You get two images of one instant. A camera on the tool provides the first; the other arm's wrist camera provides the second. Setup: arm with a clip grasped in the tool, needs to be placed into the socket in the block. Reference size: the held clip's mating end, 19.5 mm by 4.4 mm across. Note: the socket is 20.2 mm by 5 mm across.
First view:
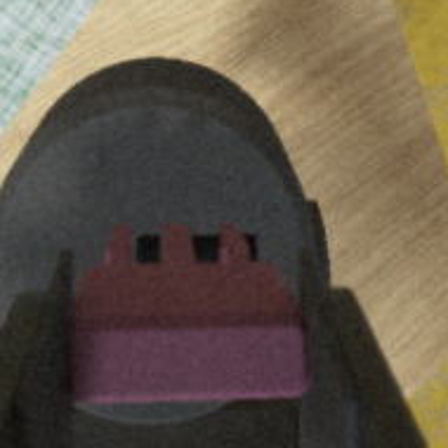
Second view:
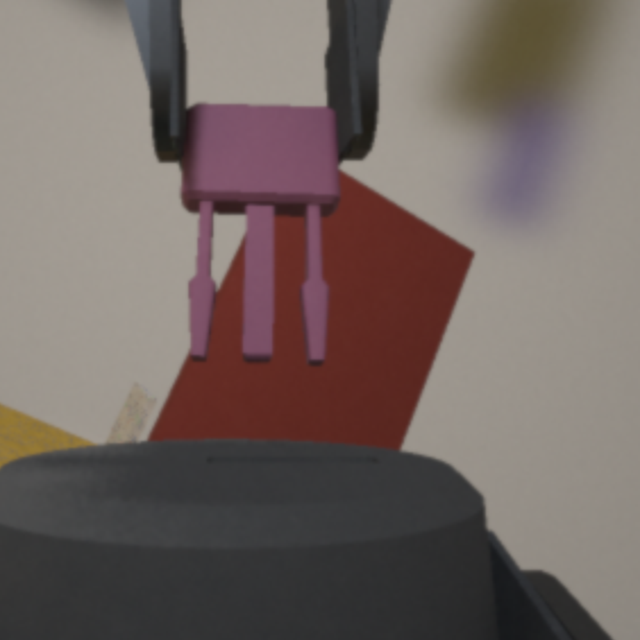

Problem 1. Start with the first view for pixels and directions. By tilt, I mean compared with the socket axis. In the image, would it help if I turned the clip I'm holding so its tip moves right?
Yes

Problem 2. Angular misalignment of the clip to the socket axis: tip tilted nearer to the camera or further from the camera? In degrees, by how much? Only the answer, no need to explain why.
Further, 9.9°

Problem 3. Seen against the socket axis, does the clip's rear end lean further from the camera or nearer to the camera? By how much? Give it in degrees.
Nearer, 9.9°

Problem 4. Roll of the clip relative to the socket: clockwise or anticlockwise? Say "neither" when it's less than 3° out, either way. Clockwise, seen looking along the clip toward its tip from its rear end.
neither

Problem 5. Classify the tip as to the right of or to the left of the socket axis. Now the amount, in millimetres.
Left, 3.5 mm

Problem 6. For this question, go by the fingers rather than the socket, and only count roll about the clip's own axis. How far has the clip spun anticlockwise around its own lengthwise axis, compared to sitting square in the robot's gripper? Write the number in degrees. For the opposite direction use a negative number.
-0.3

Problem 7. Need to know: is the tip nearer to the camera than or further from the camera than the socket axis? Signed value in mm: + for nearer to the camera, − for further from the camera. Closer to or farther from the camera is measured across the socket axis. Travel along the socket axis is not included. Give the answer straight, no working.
7.2

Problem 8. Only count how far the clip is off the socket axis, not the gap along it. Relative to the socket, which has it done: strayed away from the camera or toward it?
toward
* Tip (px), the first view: (174, 239)
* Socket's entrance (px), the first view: (197, 249)
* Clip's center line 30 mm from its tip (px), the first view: (184, 322)
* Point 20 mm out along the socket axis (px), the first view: (202, 322)
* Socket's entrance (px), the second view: (292, 459)
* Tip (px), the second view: (257, 360)
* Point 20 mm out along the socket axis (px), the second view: (287, 289)
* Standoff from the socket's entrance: 11.4 mm
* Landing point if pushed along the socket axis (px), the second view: (258, 452)
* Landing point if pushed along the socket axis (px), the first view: (174, 206)

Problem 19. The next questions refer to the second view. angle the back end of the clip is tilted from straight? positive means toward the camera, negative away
-10.0°
